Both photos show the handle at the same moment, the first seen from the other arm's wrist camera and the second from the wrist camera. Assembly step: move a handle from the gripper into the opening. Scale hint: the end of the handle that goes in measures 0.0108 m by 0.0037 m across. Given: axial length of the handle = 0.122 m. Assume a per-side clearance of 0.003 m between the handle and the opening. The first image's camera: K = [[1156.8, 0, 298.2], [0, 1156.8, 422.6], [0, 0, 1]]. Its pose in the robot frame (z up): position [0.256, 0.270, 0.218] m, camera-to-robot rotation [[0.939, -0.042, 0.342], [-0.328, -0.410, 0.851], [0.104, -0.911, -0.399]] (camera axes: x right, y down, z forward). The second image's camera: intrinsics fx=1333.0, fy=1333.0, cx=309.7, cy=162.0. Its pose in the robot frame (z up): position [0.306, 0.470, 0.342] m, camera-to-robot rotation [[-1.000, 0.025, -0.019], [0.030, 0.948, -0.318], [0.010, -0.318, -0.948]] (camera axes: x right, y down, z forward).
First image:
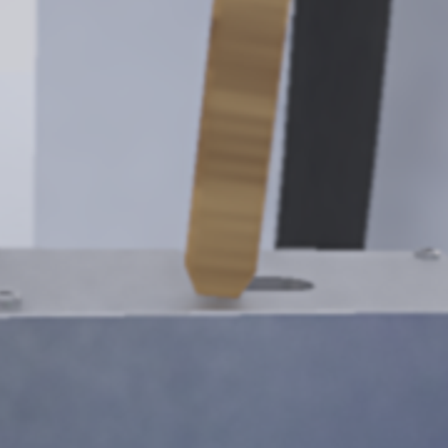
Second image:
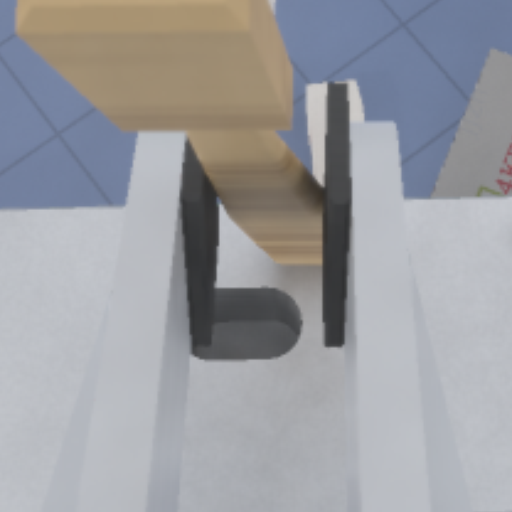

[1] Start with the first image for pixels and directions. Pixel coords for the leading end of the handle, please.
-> (217, 295)

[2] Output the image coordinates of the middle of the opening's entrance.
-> (262, 283)

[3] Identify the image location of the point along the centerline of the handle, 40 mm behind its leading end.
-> (251, 6)

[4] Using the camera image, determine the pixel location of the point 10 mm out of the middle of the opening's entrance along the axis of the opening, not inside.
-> (266, 219)

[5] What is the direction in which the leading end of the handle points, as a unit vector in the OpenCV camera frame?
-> [-0.13, 0.96, 0.24]

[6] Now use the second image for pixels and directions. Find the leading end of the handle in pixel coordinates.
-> (311, 253)

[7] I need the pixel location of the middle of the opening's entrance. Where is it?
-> (239, 323)

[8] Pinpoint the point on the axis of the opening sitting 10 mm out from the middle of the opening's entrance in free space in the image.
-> (236, 313)

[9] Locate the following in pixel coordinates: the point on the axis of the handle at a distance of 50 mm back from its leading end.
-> (276, 202)

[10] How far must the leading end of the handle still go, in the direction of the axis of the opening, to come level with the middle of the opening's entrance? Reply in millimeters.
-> 0 mm

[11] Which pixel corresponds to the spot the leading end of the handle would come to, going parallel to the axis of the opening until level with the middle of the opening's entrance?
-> (311, 253)

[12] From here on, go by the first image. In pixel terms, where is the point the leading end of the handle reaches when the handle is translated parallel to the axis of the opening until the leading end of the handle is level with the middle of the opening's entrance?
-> (217, 298)

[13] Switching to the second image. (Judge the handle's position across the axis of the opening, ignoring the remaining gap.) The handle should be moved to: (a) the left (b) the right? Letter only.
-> a

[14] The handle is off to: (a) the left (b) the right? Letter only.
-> b

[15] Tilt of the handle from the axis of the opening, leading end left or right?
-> Right

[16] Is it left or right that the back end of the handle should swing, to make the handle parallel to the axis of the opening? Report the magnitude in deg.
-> Right, 5°

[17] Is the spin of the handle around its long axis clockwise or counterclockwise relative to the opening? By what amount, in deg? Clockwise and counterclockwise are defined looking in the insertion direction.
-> Clockwise, 2°

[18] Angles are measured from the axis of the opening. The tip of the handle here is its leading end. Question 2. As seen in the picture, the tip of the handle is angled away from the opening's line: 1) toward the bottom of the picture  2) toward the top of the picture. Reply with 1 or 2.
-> 2

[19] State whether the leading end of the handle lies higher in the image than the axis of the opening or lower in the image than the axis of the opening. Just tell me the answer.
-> Higher

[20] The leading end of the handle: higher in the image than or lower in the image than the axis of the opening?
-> Higher

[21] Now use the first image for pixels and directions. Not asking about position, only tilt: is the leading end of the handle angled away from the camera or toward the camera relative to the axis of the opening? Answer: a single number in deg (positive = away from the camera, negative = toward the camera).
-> -6

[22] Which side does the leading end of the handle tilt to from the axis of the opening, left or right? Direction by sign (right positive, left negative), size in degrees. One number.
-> -3

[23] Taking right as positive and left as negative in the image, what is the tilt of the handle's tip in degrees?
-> -3°
